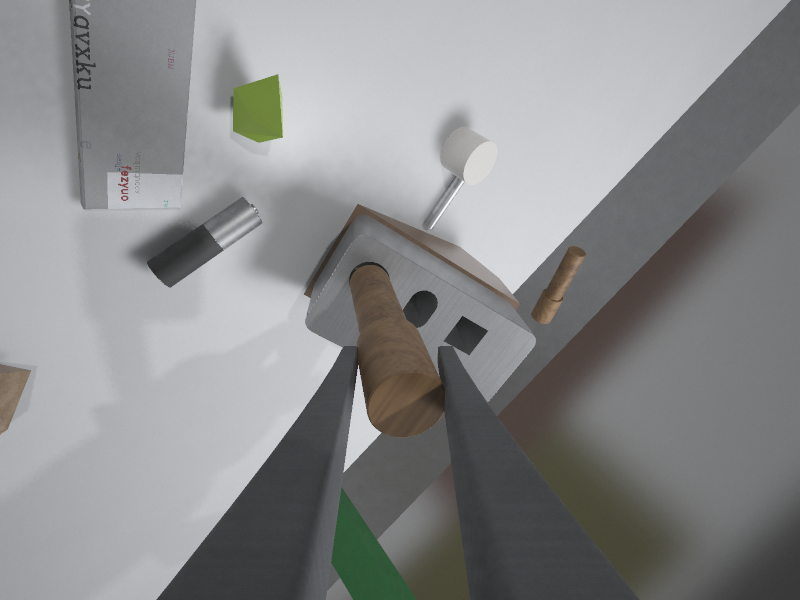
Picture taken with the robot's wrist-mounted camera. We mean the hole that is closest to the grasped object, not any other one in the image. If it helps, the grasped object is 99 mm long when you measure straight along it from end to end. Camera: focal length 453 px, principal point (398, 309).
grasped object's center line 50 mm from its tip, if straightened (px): (372, 327)
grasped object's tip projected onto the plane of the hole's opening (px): (369, 281)

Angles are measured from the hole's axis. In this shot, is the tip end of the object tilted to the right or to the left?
It's tilted to the left.

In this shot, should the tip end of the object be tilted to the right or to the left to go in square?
It should be tilted to the right.
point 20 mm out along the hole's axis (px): (370, 296)
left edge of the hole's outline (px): (348, 282)

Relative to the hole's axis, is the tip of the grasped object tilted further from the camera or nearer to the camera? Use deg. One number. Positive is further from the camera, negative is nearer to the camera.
-1.6
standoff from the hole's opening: 2 mm
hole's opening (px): (369, 281)
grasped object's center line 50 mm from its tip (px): (384, 329)
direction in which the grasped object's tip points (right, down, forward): [-0.17, -0.43, 0.89]

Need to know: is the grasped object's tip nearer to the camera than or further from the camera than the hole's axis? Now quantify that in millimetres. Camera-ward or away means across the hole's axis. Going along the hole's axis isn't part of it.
0 mm
